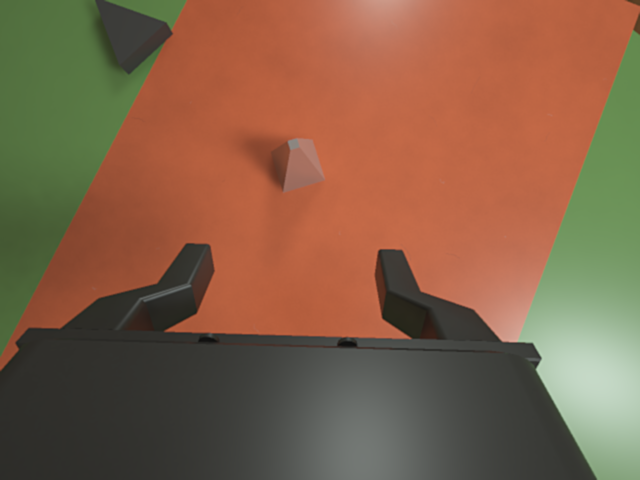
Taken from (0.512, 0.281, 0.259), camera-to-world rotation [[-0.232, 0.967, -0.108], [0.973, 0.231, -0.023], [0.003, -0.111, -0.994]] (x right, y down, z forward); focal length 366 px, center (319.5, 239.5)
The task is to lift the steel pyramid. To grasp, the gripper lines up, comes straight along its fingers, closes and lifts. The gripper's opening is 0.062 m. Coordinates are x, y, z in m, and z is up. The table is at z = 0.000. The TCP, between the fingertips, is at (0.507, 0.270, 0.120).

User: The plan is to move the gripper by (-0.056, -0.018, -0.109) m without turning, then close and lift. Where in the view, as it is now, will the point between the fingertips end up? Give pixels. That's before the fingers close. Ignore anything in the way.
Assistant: (299, 185)

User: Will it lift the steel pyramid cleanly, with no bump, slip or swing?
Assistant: No

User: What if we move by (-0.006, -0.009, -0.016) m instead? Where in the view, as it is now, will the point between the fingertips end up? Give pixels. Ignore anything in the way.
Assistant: (278, 244)

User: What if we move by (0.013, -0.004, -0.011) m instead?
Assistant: (278, 290)
